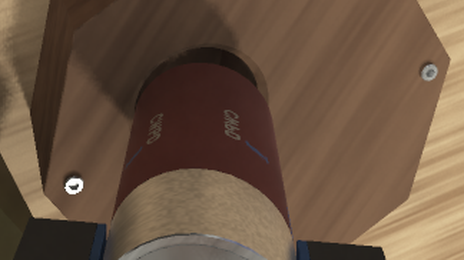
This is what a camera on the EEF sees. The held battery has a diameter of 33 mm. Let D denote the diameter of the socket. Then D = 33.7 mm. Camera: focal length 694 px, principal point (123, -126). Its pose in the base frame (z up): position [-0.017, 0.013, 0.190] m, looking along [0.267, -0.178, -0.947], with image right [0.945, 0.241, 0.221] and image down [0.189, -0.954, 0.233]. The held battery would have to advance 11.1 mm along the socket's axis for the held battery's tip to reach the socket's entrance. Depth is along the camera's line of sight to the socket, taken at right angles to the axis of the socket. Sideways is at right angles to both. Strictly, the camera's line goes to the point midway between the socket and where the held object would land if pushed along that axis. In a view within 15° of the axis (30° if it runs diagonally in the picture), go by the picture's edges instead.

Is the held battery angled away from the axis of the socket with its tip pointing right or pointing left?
right
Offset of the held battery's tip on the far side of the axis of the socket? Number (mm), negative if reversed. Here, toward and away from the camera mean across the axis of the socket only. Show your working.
Tip at (202, 127), socket at (199, 111)
Gap along the axis ≈ 11.1 mm
Pushed straight in, it lands at (188, 102)
Its miss has a component of 13.8 px toward the camera
Scale that way ≈ 3.31 px/mm
Offset = 13.8 / 3.31 = 4.2 mm
Answer: -4.2
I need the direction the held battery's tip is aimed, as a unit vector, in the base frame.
[0.35, 0.00, -0.94]
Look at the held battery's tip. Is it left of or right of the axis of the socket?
left
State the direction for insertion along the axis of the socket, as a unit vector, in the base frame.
[0.00, 0.00, -1.00]
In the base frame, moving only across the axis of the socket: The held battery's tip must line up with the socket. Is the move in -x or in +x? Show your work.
Move right ≈ 1.4 mm, along [0.74, 0.67, 0.00]
Move away from the camera ≈ 4.2 mm, along [0.67, -0.74, 0.00]
x: 1.4 × 0.74 + 4.2 × 0.67 = 3.9 mm
Answer: +x
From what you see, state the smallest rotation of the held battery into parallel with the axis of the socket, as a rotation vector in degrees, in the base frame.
[0, 20, 0]
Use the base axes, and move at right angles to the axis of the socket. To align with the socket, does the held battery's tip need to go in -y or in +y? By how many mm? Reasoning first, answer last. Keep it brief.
Move right ≈ 1.4 mm, along [0.74, 0.67, 0.00]
Move away from the camera ≈ 4.2 mm, along [0.67, -0.74, 0.00]
y: 1.4 × 0.67 + 4.2 × -0.74 = -2.2 mm
Answer: 2.2 mm -y
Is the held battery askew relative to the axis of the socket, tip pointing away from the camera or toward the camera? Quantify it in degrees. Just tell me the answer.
14 degrees away
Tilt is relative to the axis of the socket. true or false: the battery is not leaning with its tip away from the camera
false
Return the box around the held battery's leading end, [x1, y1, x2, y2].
[134, 62, 273, 190]
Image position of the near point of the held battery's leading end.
(172, 67)
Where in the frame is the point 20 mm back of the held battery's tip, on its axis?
(201, 176)
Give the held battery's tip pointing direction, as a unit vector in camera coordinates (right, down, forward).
[0.12, -0.16, 0.98]
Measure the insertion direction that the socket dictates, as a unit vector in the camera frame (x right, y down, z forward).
[-0.22, -0.23, 0.95]
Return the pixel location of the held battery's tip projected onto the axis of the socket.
(214, 136)
